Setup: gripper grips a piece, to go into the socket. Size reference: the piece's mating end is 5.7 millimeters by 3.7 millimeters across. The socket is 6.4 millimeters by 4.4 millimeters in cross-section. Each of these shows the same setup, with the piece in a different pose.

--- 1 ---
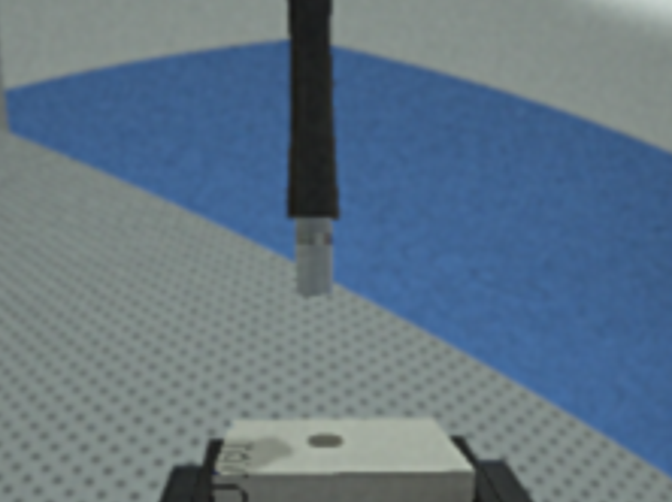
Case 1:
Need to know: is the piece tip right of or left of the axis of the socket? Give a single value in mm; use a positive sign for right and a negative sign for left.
-1.1
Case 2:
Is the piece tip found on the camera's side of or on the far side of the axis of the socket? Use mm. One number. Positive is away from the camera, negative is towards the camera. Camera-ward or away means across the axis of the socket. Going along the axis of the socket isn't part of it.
-3.3

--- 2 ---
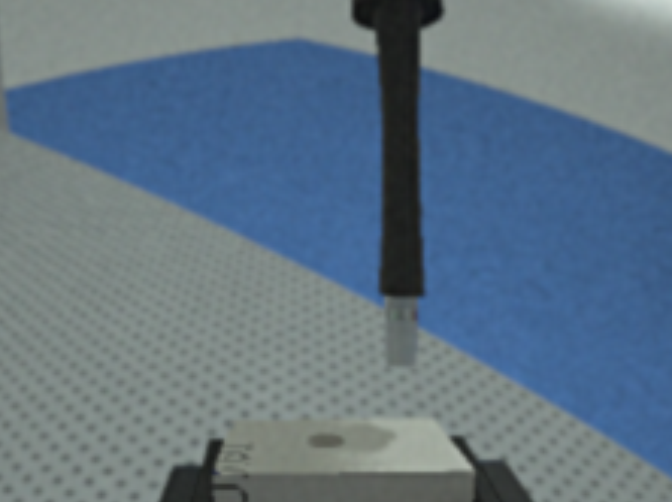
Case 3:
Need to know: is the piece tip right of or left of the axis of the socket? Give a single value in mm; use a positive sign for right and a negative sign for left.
+9.0
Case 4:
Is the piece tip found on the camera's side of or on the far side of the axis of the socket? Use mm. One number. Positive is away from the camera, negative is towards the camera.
+3.8

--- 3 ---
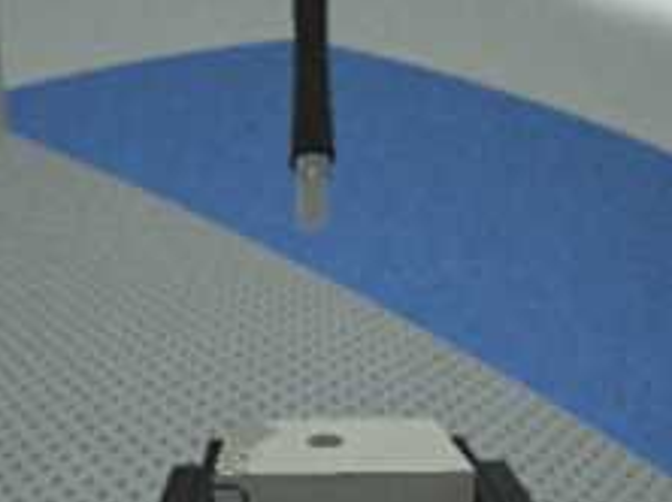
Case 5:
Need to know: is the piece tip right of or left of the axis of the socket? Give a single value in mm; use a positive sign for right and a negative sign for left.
-1.3
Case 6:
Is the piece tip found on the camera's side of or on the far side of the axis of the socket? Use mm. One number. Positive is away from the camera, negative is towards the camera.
+6.5

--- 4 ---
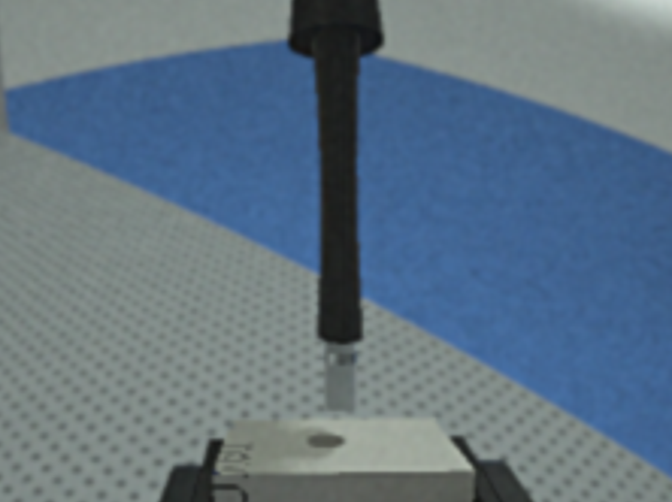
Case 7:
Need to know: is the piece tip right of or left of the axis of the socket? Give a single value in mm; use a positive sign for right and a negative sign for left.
+1.8
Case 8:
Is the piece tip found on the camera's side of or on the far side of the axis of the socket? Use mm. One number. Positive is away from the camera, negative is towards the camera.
+0.6

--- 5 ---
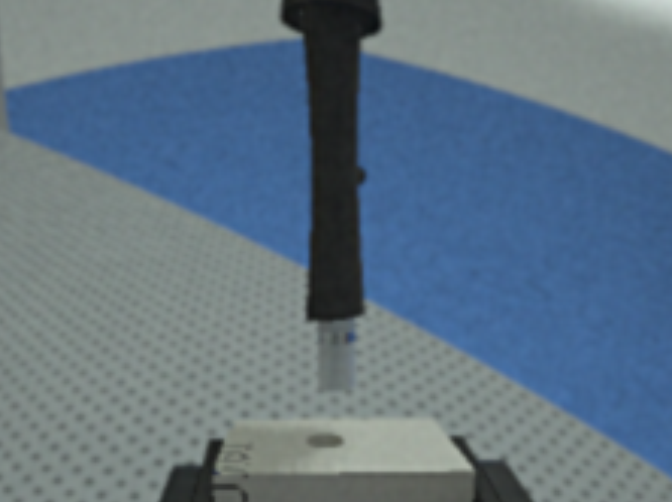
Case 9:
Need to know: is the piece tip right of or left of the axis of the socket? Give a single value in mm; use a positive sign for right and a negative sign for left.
+1.4
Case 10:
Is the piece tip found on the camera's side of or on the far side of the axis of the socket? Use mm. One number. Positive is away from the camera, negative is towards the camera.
-0.3

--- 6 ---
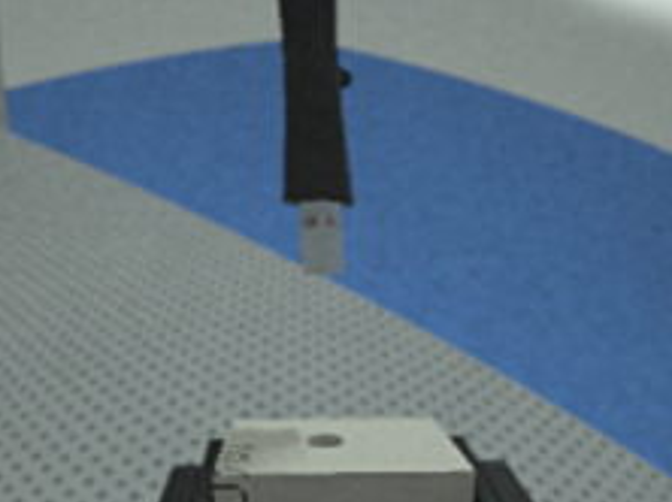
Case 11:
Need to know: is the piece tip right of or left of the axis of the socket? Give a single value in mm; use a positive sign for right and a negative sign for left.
0.0
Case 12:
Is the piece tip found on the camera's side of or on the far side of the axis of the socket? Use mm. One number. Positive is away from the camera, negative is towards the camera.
+1.6

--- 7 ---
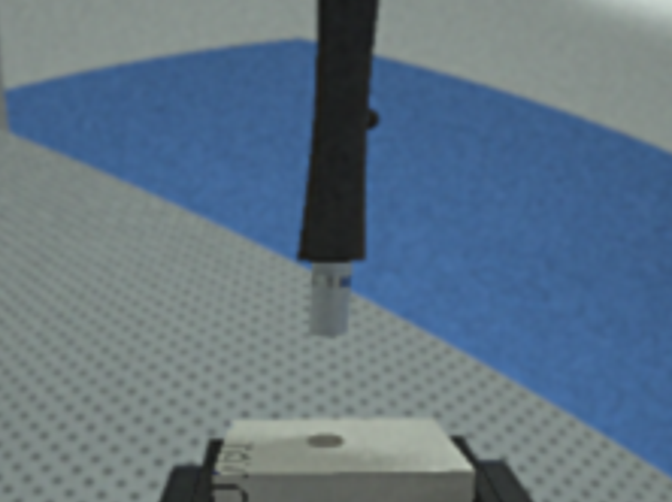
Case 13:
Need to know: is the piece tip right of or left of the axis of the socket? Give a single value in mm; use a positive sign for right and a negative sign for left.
+0.4
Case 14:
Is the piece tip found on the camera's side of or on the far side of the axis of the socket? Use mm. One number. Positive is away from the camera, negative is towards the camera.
-1.6

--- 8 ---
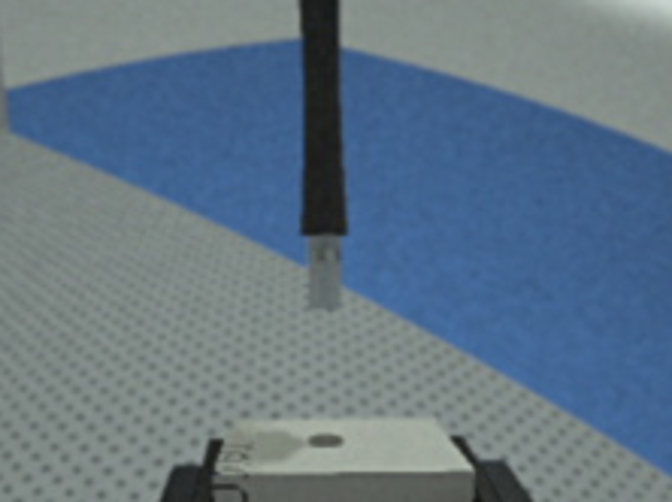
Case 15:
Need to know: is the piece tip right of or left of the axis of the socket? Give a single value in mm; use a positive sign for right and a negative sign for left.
0.0
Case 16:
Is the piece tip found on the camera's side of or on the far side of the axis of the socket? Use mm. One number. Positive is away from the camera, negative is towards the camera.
0.0
